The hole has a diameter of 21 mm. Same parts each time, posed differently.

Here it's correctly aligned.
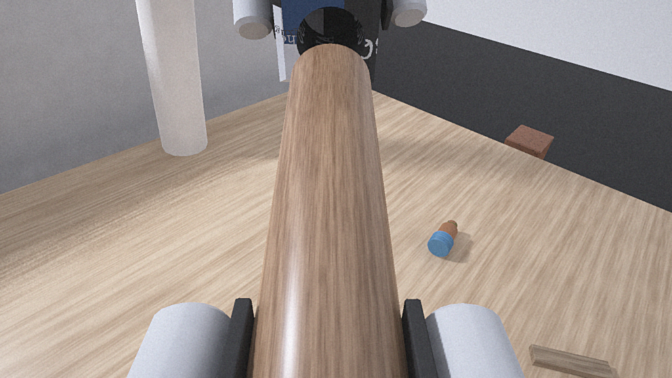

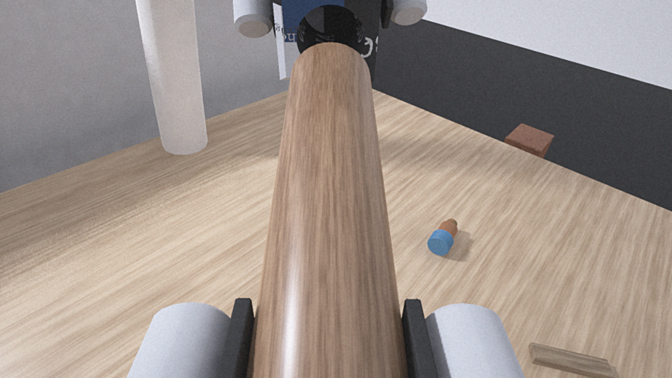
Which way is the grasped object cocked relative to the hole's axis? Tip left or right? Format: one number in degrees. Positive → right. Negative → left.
0
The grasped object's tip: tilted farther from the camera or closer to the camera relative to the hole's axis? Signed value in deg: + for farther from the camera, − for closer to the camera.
0
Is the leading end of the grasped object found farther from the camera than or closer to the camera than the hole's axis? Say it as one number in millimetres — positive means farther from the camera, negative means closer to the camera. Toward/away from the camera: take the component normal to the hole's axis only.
0
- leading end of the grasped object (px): (330, 80)

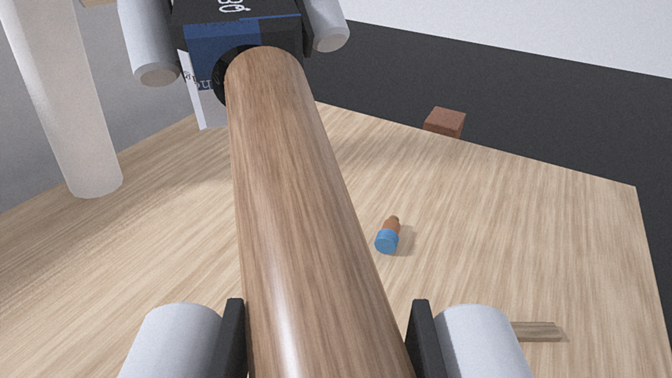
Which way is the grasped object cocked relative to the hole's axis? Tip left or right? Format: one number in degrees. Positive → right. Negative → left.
0
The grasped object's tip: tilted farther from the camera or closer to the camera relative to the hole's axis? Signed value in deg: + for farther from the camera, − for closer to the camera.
0
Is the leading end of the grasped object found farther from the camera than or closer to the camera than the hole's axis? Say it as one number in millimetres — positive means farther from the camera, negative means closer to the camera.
-2
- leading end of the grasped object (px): (265, 84)

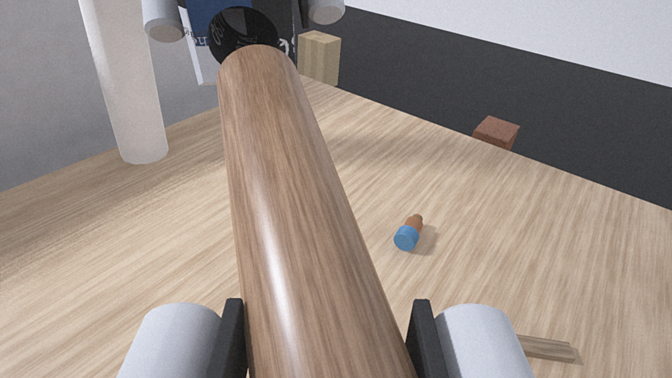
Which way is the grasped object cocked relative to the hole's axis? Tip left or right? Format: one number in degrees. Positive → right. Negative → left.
-10
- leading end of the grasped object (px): (258, 83)

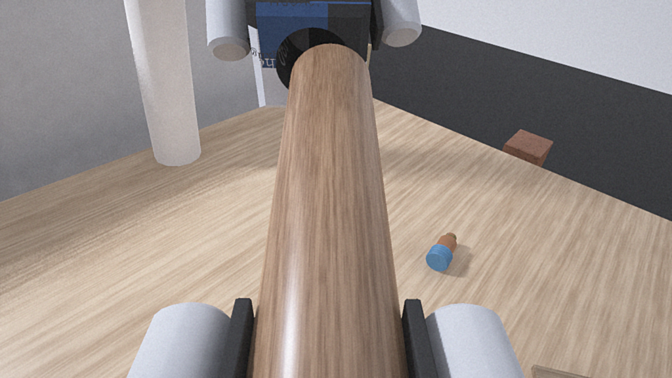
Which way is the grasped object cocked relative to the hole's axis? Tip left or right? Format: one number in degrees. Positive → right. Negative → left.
0
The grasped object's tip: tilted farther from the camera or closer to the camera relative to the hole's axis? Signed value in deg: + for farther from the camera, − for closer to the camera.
0
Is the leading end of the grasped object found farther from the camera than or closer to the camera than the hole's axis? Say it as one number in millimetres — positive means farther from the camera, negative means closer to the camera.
1
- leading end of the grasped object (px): (330, 81)

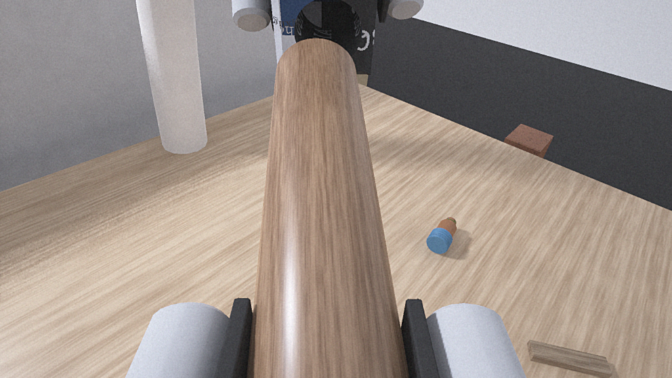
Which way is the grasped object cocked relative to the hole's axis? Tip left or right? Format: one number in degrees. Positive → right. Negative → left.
-3
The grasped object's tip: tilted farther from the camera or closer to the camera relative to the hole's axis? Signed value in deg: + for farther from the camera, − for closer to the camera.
-1
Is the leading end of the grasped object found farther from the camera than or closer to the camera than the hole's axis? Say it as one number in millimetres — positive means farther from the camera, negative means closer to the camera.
0
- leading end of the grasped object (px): (316, 76)

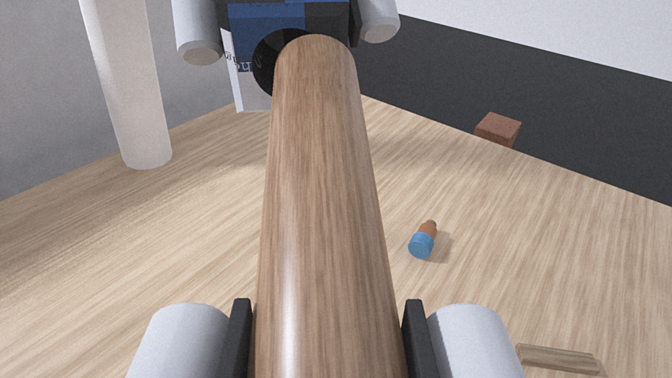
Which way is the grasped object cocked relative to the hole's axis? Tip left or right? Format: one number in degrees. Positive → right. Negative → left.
2
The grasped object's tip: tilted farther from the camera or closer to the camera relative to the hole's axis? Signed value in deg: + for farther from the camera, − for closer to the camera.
-1
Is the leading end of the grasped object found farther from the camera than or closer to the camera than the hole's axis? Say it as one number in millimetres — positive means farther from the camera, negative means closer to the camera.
0
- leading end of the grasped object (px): (315, 73)
